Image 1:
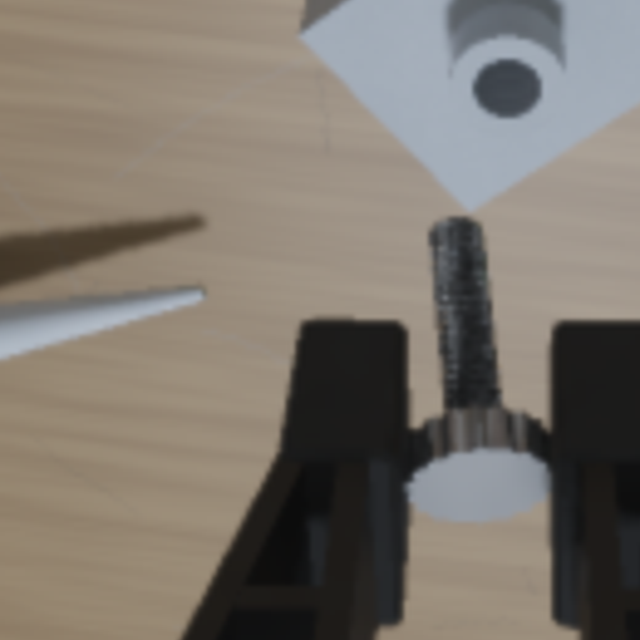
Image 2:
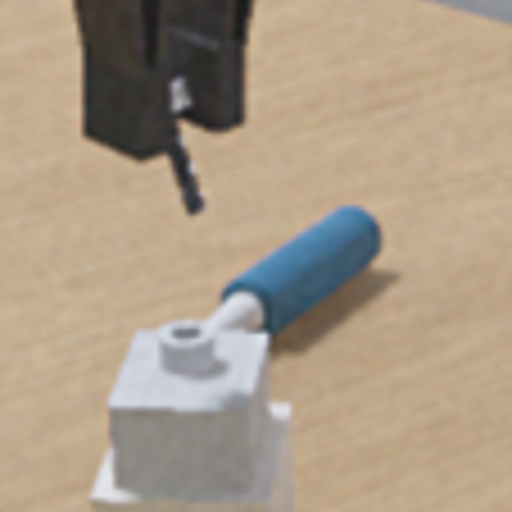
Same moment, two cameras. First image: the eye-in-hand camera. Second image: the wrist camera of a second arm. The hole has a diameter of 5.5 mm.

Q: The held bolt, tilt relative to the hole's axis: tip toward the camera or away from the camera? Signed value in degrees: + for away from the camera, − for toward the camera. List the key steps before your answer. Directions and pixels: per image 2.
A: If it were straight, the held bolt would be seen about 69° from end-on
It's seen about 78° from end-on
Its back end leans 78 - 69 = 9° away from the camera, so its tip points toward the camera
Answer: -9

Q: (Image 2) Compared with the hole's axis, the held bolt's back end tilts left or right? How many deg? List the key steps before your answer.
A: Tip at (197, 212)
10 mm back along its center line: (177, 153)
If it were straight, that would be at (194, 153)
The difference has a component of 17.0 px left
At about 6.33 px/mm, that's 17.0 / 6.33 = 2.7 mm
Its back end leans asin(2.7 / 10) = 16° that way, so its tip points right
Answer: Left, 16 degrees

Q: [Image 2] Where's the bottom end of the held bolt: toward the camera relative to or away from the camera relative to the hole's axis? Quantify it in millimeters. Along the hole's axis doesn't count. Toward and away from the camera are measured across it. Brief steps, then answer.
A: Image 2: tip at (197, 212), hole at (185, 332)
Image 1: tip at (456, 231), hole at (507, 88)
Let g be the gap along the axis, d the offset away from image 2's camera, and s the offset to the right in image 2
s ≈ 2.9 mm
In image 2 it looks 18.8 mm out along the axis: 0.91 g + 0.41 d = 18.8
In image 1 it looks -3.6 mm across the axis (right is positive): -0.67 d - 0.74 s = -3.6
Solving: g = 19.7 mm, d = 2.2 mm
Answer: Away, 2.2 mm
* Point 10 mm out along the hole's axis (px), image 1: (507, 159)
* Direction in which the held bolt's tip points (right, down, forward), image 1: [-0.09, -0.76, 0.65]
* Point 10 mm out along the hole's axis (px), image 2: (182, 275)
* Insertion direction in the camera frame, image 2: [0.06, 0.93, 0.36]
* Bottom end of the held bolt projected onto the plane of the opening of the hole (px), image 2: (203, 326)
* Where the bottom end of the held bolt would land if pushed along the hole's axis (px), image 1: (462, 84)
